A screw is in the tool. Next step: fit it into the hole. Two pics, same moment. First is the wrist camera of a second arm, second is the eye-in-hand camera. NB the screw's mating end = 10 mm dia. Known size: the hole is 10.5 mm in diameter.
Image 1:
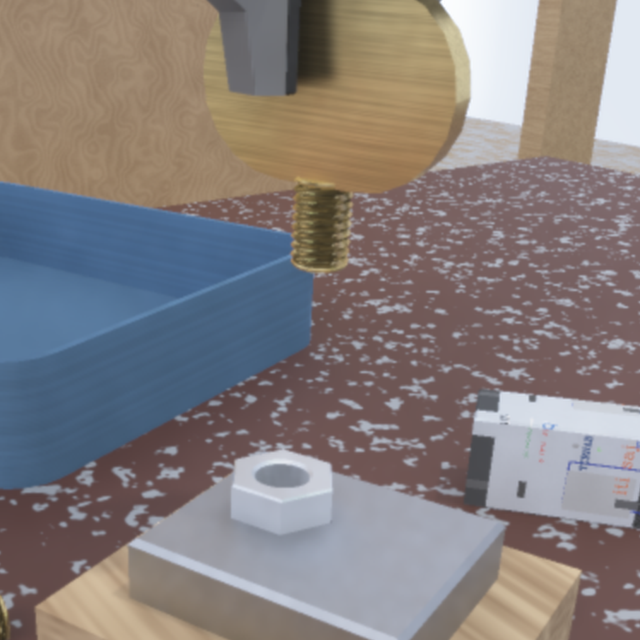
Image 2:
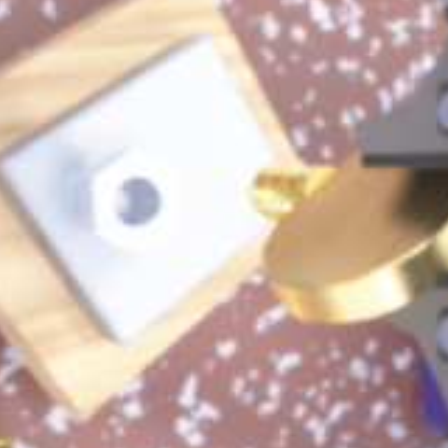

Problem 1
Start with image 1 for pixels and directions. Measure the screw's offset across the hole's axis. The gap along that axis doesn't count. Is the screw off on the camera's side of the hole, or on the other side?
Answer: the camera's side
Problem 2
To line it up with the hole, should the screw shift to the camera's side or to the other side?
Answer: the other side
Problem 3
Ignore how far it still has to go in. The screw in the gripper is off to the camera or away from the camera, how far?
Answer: To the camera, 1.3 mm.
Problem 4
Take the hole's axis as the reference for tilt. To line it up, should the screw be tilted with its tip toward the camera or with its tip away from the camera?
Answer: Tilt it 4° with its tip toward the camera.
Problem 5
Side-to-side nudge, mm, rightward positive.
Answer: -4.7 mm
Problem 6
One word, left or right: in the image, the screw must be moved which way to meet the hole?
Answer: left
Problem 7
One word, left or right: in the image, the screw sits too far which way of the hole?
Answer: right
